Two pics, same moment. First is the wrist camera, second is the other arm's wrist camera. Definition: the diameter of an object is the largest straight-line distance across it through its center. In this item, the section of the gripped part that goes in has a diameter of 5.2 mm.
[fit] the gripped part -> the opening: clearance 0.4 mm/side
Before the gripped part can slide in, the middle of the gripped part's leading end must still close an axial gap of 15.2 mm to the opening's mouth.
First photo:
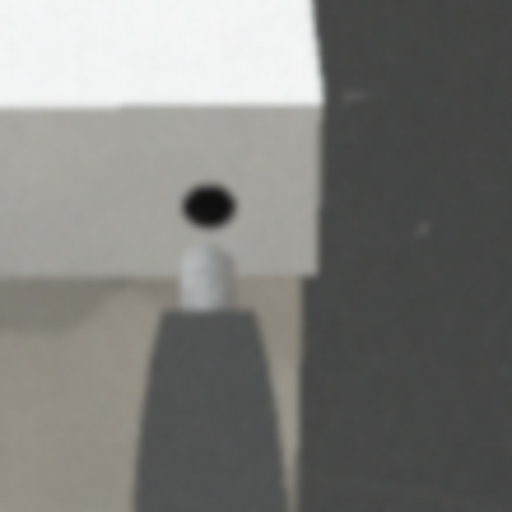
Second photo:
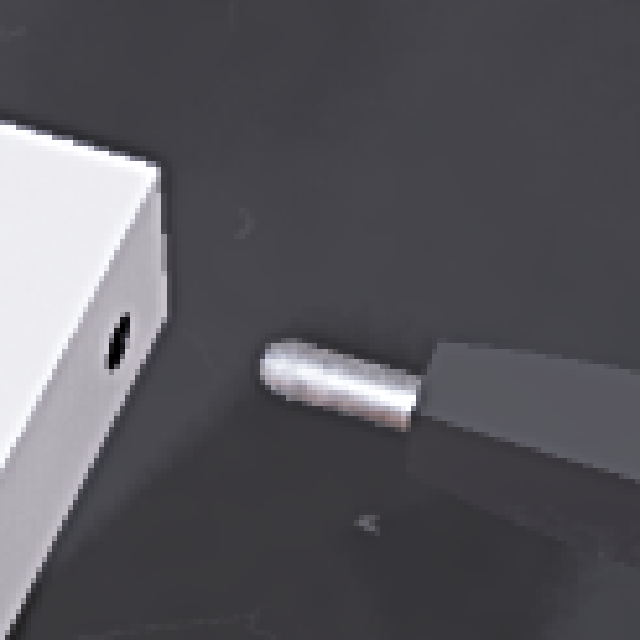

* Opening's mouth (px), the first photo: [209, 206]
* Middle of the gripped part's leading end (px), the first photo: [207, 256]
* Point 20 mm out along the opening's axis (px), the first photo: [210, 319]
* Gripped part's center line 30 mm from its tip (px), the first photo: [210, 459]
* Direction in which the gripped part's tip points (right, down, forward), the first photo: [-0.01, -0.52, 0.86]
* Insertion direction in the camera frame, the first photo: [-0.01, -0.52, 0.86]
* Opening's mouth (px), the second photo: [118, 343]
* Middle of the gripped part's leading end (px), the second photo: [267, 362]
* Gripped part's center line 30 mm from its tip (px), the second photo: [576, 452]
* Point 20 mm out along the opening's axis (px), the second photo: [316, 400]
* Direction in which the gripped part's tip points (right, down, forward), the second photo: [-0.94, -0.27, 0.21]
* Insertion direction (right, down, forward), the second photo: [-0.94, -0.27, 0.21]
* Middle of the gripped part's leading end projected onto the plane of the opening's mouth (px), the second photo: [115, 317]
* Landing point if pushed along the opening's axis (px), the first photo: [206, 173]
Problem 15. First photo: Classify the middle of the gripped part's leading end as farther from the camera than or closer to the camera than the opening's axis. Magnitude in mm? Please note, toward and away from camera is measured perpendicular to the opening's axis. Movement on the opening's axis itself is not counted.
Closer, 4.2 mm
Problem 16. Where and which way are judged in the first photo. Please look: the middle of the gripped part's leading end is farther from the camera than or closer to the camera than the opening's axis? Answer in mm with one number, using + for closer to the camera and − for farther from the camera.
+4.2
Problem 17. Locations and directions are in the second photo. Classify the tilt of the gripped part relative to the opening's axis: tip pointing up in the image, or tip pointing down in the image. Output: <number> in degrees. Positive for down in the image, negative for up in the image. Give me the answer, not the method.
0
